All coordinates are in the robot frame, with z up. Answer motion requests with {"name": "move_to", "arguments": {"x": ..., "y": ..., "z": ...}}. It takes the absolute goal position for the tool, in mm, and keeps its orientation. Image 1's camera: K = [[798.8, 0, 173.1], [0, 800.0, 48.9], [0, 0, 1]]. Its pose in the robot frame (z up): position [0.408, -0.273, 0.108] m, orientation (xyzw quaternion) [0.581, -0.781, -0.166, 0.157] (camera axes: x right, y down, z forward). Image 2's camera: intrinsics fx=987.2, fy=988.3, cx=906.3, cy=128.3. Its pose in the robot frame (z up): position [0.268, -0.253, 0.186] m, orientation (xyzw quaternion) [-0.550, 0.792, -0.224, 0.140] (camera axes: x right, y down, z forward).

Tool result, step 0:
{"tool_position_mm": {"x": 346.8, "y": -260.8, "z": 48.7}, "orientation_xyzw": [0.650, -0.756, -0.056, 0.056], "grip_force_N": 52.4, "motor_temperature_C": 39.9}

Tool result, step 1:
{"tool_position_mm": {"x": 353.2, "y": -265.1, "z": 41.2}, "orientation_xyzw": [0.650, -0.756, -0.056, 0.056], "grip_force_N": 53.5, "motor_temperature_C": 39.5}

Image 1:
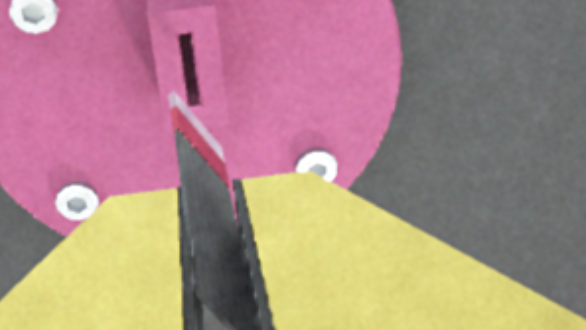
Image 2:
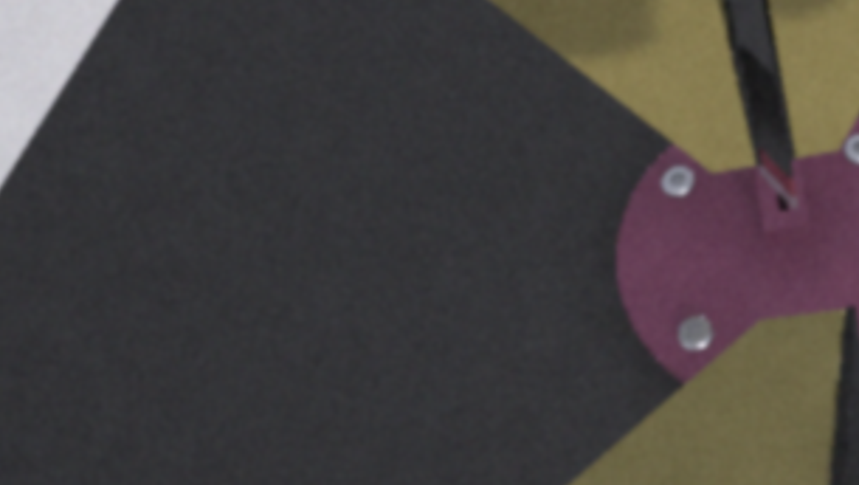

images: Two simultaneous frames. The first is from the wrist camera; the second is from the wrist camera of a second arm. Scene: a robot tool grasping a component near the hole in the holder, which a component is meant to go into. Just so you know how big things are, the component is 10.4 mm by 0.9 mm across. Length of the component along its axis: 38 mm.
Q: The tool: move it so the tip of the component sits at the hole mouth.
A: {"name": "move_to", "arguments": {"x": 357.2, "y": -265.9, "z": 35.1}}

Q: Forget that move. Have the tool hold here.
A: {"name": "move_to", "arguments": {"x": 353.2, "y": -265.1, "z": 41.2}}

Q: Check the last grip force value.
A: 53.5 N

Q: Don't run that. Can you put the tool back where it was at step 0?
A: {"name": "move_to", "arguments": {"x": 346.8, "y": -260.8, "z": 48.7}}
